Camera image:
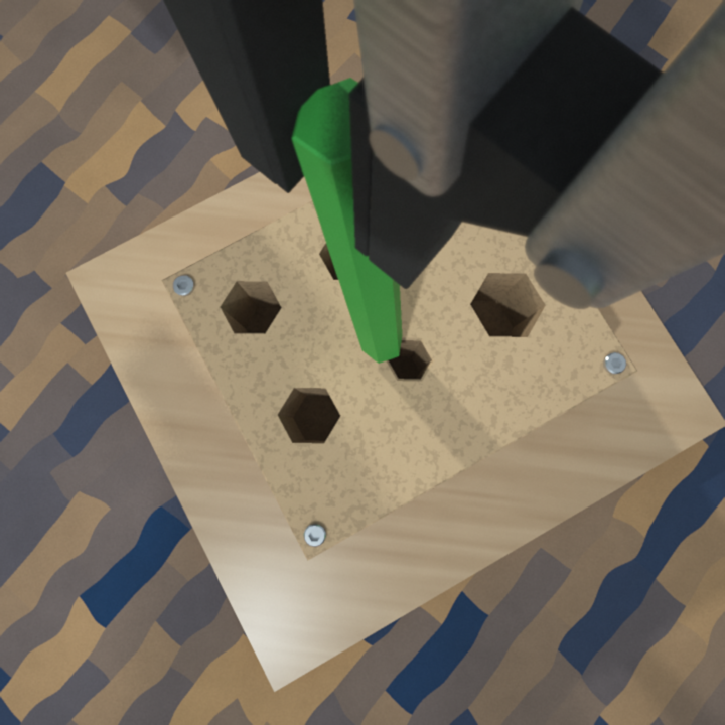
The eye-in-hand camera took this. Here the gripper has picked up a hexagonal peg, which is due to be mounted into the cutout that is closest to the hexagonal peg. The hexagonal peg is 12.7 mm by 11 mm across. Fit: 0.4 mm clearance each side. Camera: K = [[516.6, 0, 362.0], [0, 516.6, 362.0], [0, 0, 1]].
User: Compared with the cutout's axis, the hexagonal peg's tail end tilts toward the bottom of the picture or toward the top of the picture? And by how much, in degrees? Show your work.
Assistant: Leading end at [382, 343]
50 mm back along its center line: [369, 272]
If it were straight, that would be at [390, 302]
The difference has a component of 30.8 px toward the top of the picture
At about 4.82 px/mm, that's 30.8 / 4.82 = 6.4 mm
Its tail end leans asin(6.4 / 50) = 7° that way, so its leading end points toward the bottom of the picture
=> up, 7 degrees
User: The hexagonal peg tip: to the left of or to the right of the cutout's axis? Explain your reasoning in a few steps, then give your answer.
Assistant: Leading end at [382, 343], cutout at [409, 359]
Gap along the axis ≈ 3.9 mm
Pushed straight in, it lands at [381, 345]
Its miss has a component of 27.9 px left
Scale that way ≈ 3.3 px/mm
Offset = 27.9 / 3.3 = 8.5 mm
=> left
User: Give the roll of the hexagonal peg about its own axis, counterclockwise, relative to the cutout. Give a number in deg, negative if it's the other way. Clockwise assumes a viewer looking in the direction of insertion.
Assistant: 21
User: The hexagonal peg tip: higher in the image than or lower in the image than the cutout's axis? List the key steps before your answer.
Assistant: Leading end at [382, 343], cutout at [409, 359]
Gap along the axis ≈ 3.9 mm
Pushed straight in, it lands at [381, 345]
Its miss has a component of 13.8 px toward the top of the picture
Scale that way ≈ 3.26 px/mm
Offset = 13.8 / 3.26 = 4.2 mm
=> higher
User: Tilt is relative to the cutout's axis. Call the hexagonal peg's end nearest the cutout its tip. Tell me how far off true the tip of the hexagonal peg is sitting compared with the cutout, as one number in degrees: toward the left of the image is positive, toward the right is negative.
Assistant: -5°
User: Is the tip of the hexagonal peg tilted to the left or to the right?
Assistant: The tip is tilted to the right.
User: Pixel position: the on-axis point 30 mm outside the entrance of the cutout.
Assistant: [420, 342]
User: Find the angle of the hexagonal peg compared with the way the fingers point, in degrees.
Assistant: 9 degrees
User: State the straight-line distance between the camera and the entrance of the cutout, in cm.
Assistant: 15.7 cm
